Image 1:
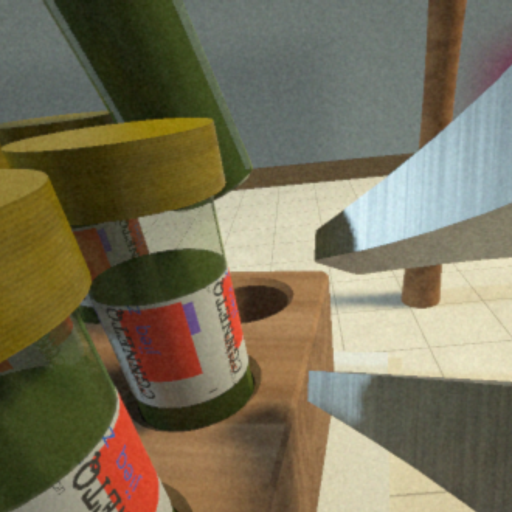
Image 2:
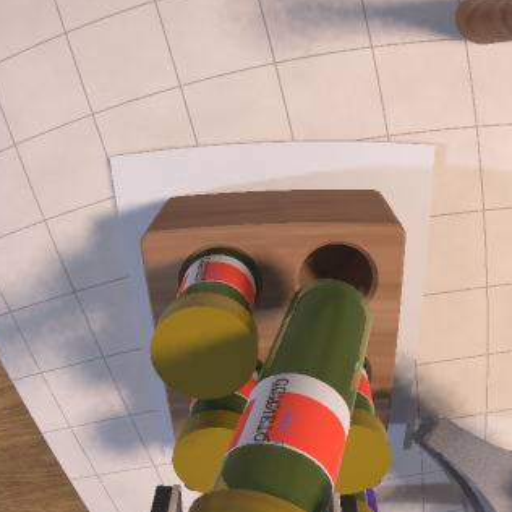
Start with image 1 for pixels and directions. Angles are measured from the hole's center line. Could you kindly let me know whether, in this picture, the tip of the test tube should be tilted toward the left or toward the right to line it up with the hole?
The tip should be tilted toward the left.
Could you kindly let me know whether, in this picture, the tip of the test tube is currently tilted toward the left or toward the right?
The tip is tilted toward the right.
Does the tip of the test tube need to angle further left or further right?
Further left
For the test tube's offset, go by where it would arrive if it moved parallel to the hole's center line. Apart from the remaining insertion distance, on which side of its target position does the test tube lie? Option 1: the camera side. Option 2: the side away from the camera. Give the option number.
2
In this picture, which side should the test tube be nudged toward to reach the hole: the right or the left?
It should be nudged toward the right.
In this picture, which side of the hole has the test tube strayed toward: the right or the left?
It has strayed toward the left.
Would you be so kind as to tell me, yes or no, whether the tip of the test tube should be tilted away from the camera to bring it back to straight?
No
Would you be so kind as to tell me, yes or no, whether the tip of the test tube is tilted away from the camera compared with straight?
Yes
